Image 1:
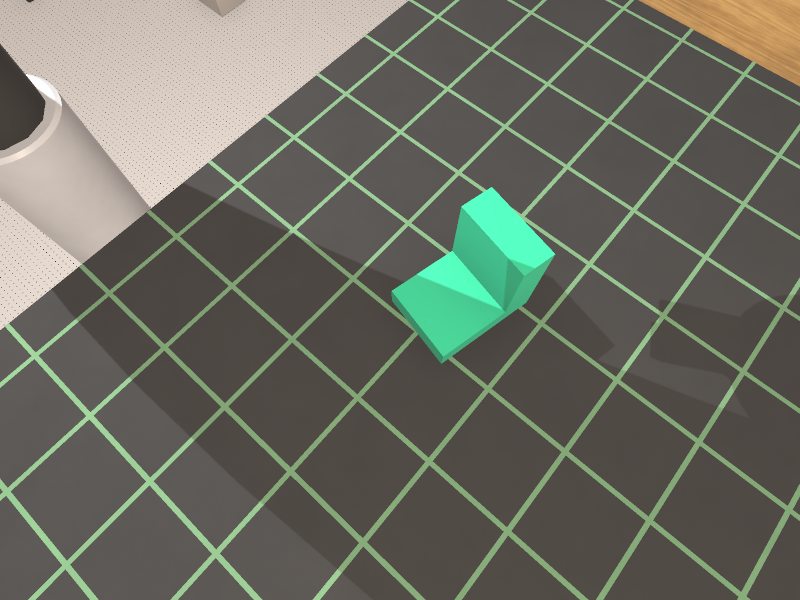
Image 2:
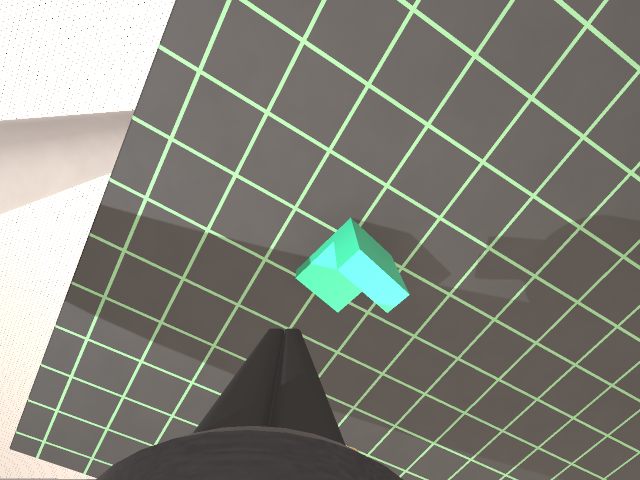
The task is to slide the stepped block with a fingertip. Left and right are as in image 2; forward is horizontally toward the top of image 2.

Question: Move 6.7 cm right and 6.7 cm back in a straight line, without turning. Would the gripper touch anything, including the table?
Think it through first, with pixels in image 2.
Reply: Path of the gripper's tip: (284, 345) to (441, 467)
Height above the table: 19.8 cm to 19.8 cm
Nothing is in the way.
Answer: No
